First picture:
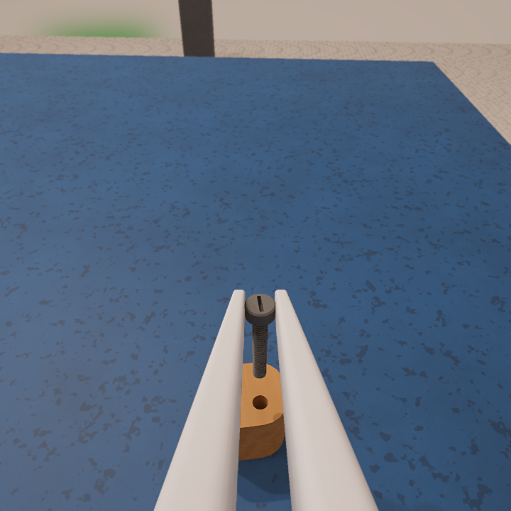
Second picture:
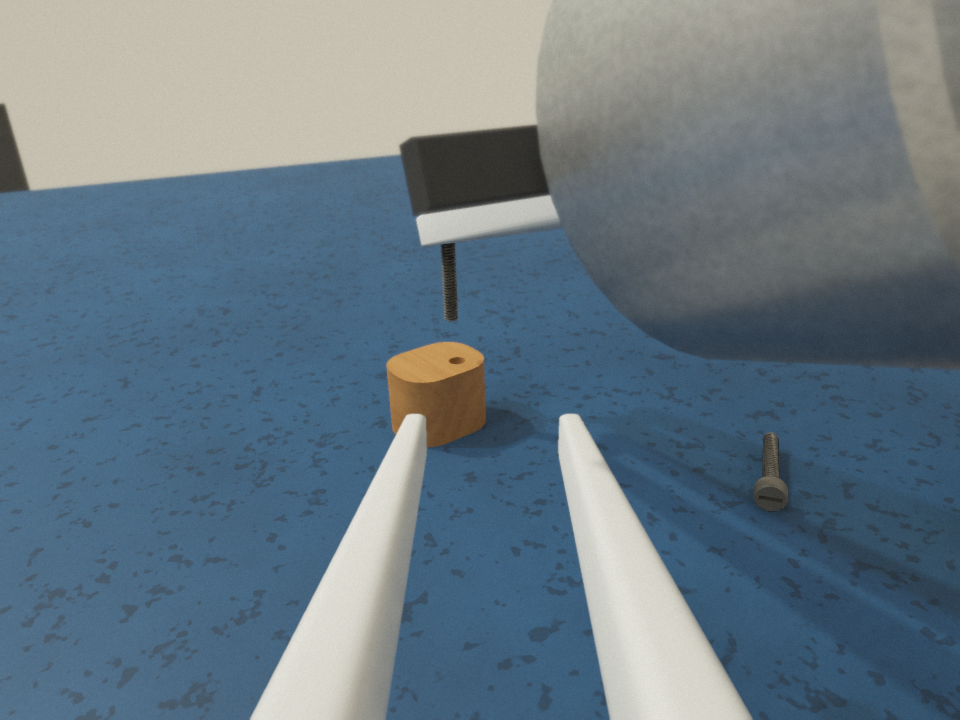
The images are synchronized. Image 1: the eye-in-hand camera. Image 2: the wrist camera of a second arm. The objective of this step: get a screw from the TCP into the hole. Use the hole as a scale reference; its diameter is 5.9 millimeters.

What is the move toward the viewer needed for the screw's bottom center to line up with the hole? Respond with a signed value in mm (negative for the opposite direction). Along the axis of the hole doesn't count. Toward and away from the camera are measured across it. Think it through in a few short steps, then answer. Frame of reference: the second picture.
The second picture: bottom at (451, 318), hole at (457, 360)
The first picture: bottom at (259, 373), hole at (260, 402)
Let g be the gap along the axis, d the offset away from the second picture's camera, and s the offset to the right in the second picture
s ≈ -1.3 mm
In the second picture it looks 14.5 mm out along the axis: 0.9 g + 0.43 d = 14.5
In the first picture it looks 9.8 mm out along the axis: 0.52 g + 0.78 d - 0.36 s = 9.8
Solving: g = 15.3 mm, d = 1.8 mm
Final answer: 1.8
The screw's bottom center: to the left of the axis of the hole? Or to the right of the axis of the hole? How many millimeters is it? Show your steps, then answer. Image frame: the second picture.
Bottom at (451, 318), hole at (457, 360)
Gap along the axis ≈ 15.1 mm
Pushed straight in, it lands at (453, 358)
Its miss has a component of 3.7 px to the left
Scale that way ≈ 2.83 px/mm
Offset = 3.7 / 2.83 = 1.3 mm
Final answer: 1.3 mm left
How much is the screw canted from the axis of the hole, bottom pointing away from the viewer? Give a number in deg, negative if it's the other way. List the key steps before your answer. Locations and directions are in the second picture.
If it were straight, the screw would be seen about 68° from end-on
It's seen about 68° from end-on
Its upper end leans 68 - 68 = 0°
Final answer: 0
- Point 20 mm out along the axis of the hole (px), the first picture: (260, 370)
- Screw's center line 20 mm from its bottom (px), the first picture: (259, 336)
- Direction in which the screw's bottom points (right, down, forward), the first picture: [0.00, 0.77, 0.64]
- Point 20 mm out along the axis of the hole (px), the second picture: (454, 307)
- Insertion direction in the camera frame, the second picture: [0.02, 0.91, 0.42]
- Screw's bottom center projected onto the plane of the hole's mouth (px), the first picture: (259, 396)
